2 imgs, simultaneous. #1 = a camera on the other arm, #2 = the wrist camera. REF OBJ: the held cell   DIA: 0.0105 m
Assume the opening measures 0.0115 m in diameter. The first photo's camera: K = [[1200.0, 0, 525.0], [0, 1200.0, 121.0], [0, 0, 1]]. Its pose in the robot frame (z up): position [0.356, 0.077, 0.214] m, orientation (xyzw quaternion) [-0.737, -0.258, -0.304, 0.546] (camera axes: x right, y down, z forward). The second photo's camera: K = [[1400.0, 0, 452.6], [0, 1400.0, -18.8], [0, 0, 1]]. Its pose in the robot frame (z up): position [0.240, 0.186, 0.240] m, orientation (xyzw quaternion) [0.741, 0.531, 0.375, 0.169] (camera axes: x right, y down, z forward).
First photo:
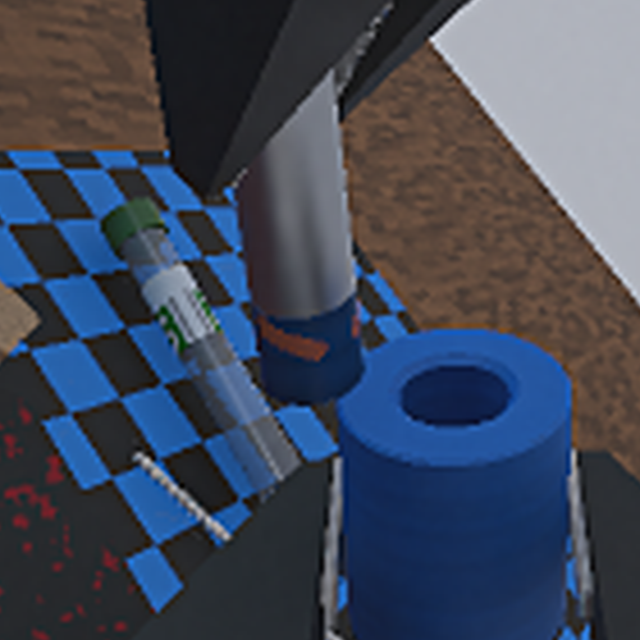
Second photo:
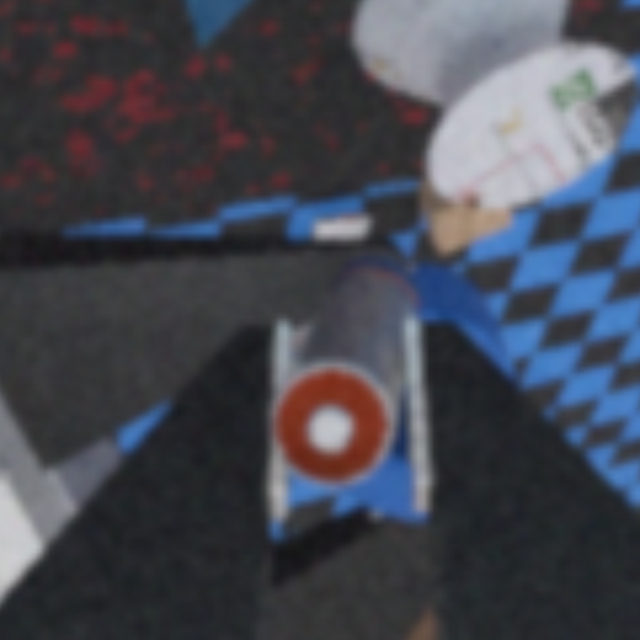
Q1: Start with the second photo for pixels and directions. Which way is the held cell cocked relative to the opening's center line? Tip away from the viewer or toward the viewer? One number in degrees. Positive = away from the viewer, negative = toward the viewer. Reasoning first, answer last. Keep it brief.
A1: Tip at x=375, y=300
30 mm back along its center line: x=348, y=376
If it were straight, that would be at x=375, y=377
The difference has a component of 2.1 px toward the viewer
At about 10.7 px/mm, that's 2.1 / 10.7 = 0.2 mm
Its rear end leans asin(0.2 / 30) = 0° that way
=> 0
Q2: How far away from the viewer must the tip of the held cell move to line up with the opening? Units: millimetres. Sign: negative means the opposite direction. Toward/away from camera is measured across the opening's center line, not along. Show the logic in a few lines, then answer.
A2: The second photo: tip at x=375, y=300, opening at x=419, y=417
The first photo: tip at x=314, y=376, opening at x=454, y=388
Let g be the gap along the axis, d the offset away from the second photo's camera, and s the offset to the right in the second photo
s ≈ -4.3 mm
In the second photo it looks -13.3 mm out along the axis: 0.31 g + 0.95 d + 0.04 s = -13.3
In the first photo it looks 1.6 mm out along the axis: 0.83 g - 0.24 d + 0.51 s = 1.6
Solving: g = 0.5 mm, d = -14.0 mm
=> 14.0
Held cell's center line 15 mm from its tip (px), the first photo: x=298, y=251
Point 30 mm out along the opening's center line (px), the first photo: x=450, y=114
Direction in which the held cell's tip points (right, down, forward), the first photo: [0.03, 0.90, 0.44]
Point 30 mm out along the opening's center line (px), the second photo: x=429, y=520
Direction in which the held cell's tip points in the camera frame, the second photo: [0.03, -0.01, 1.00]
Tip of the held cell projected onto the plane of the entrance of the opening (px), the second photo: x=375, y=299
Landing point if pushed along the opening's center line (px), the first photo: x=314, y=380
